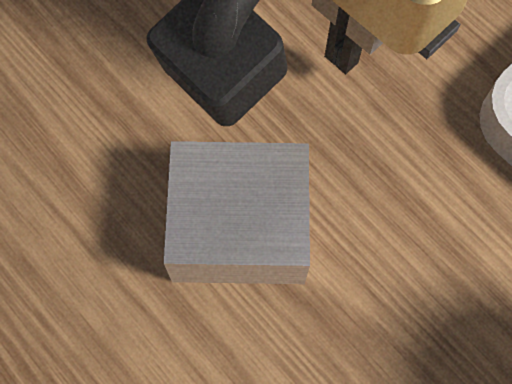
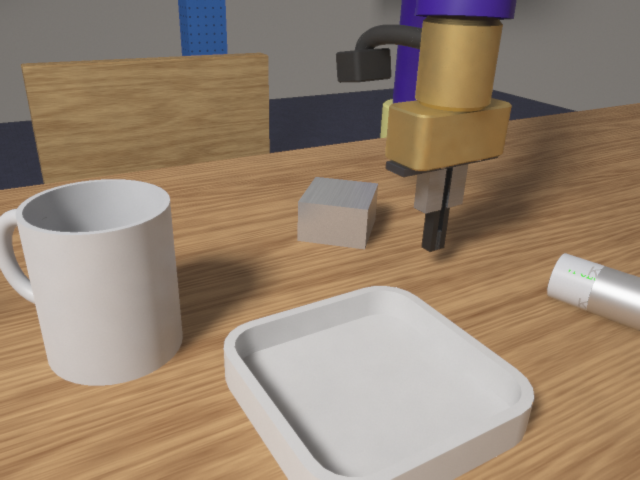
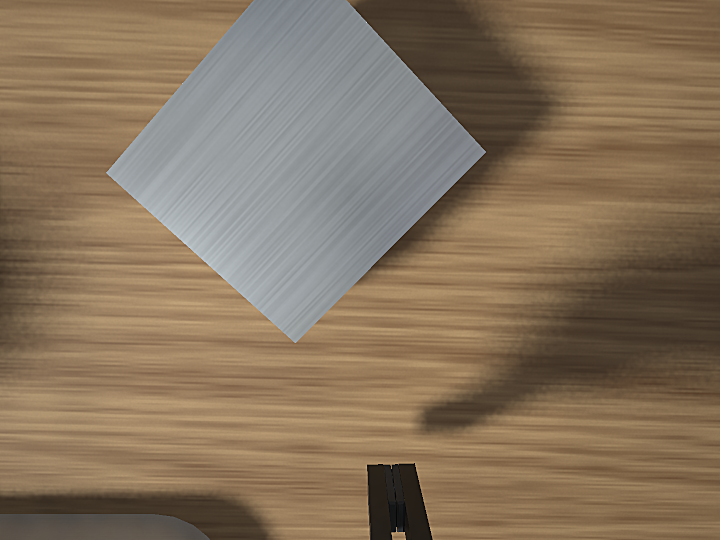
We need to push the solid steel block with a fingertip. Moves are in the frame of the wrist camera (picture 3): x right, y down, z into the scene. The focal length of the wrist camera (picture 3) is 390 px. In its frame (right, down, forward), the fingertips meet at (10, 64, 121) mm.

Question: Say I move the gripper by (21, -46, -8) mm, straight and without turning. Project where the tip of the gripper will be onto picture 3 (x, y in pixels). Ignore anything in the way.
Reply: (466, 332)

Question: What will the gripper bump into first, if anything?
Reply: Nothing
